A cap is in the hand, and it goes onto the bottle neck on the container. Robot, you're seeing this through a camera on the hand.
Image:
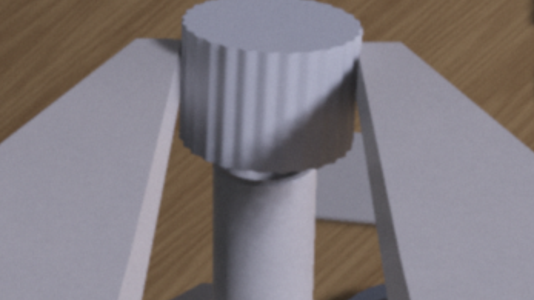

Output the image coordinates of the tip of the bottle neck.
[264, 162]

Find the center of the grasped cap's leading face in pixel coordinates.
[266, 135]

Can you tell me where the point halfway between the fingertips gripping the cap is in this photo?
[268, 58]

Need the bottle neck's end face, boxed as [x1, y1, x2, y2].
[212, 142, 316, 184]

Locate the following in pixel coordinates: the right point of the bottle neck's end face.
[316, 163]

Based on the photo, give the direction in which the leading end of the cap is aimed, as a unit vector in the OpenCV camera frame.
[-0.05, 0.93, 0.35]

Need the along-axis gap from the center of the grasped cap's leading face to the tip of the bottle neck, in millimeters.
7.0 mm

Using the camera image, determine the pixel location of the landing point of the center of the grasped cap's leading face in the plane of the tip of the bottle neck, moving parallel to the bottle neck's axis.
[265, 201]

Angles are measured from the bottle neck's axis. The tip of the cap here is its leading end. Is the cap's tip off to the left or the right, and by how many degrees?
The left, 2.0°

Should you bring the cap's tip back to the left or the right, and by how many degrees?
The right, 2.0°

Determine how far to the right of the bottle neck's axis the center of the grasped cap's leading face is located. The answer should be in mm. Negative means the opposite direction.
0.1

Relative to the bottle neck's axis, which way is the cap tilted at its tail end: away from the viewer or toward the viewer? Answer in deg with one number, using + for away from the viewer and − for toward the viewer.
-1.3

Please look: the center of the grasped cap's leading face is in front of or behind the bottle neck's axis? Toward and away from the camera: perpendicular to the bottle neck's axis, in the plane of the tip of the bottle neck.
in front

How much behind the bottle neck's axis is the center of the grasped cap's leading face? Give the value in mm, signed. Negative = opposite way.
-9.5
